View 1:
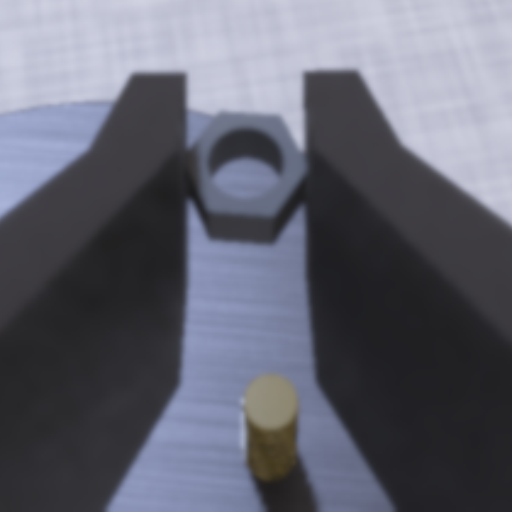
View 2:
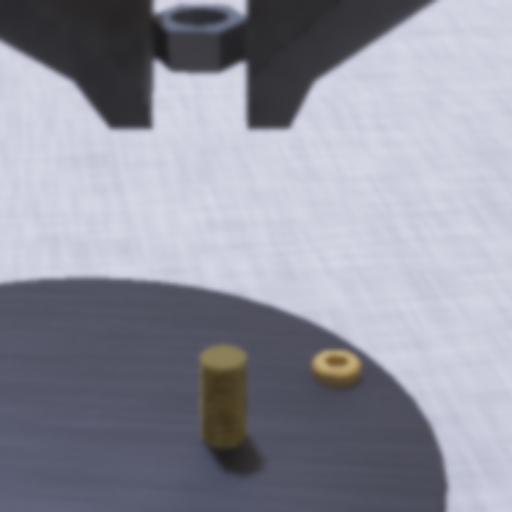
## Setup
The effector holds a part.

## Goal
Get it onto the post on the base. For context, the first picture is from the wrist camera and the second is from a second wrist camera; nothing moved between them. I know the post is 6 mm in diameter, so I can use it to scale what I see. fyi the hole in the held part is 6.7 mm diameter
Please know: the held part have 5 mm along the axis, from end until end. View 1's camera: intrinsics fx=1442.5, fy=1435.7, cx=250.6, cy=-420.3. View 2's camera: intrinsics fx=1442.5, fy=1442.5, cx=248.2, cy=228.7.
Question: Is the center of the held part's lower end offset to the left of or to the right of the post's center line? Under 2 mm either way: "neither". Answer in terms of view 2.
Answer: Left
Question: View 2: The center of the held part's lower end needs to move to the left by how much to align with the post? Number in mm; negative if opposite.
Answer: -2.4
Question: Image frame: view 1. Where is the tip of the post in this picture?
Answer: (270, 400)
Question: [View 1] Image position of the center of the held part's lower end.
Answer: (246, 193)
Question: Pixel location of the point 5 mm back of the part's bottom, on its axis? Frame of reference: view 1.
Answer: (245, 162)
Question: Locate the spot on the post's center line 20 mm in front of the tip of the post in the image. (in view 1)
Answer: (271, 302)
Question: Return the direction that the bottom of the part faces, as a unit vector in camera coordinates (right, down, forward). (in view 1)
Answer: [0.00, 0.80, 0.60]
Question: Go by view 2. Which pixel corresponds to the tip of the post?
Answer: (223, 356)
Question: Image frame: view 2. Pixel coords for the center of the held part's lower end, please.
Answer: (199, 60)
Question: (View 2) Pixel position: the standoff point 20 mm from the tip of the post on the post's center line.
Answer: (222, 210)
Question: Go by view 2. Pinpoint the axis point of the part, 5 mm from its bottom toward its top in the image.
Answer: (199, 17)
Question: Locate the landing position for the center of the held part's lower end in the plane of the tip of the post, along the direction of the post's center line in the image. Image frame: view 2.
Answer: (203, 356)
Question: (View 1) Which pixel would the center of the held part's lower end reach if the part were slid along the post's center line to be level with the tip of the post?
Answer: (247, 400)
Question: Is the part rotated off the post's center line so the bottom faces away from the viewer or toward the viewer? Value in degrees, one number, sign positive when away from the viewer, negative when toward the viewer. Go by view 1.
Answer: 1
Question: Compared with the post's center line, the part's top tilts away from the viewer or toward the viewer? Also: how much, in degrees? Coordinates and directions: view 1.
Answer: 1° toward
